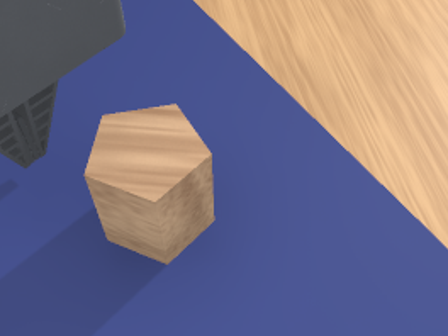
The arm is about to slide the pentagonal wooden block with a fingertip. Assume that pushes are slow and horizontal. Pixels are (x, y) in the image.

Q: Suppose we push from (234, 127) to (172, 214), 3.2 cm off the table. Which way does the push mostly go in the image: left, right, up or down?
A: down

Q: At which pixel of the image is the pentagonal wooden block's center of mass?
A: (153, 185)

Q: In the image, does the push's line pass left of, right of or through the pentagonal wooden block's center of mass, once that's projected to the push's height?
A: Right of it

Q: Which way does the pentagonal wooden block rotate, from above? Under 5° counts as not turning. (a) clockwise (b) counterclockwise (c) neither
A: a
